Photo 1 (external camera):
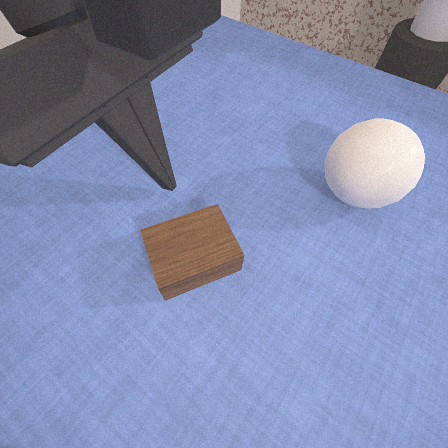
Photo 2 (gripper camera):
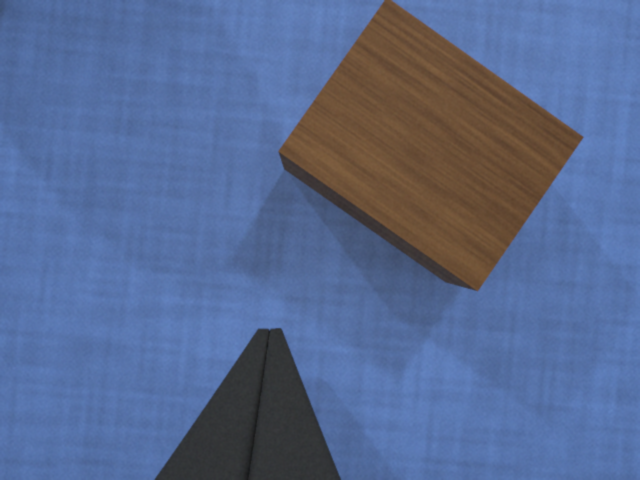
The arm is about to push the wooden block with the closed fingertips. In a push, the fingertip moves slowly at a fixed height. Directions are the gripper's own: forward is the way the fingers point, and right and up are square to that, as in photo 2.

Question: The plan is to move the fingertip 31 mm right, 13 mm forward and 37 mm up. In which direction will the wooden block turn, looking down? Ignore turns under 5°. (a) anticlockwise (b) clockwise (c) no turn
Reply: c
